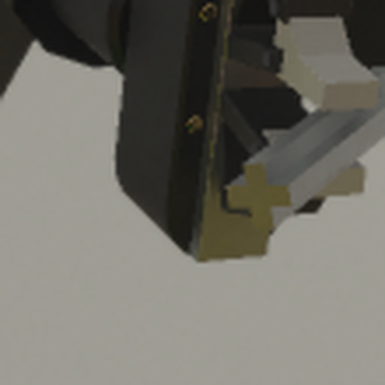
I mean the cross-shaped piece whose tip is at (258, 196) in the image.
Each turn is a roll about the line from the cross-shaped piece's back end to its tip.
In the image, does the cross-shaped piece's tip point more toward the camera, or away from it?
Toward
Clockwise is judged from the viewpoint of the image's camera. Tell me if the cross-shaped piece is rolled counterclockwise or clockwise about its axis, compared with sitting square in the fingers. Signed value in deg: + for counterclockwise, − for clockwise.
17
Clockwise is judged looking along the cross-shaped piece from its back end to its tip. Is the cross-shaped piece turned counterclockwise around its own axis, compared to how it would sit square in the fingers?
No
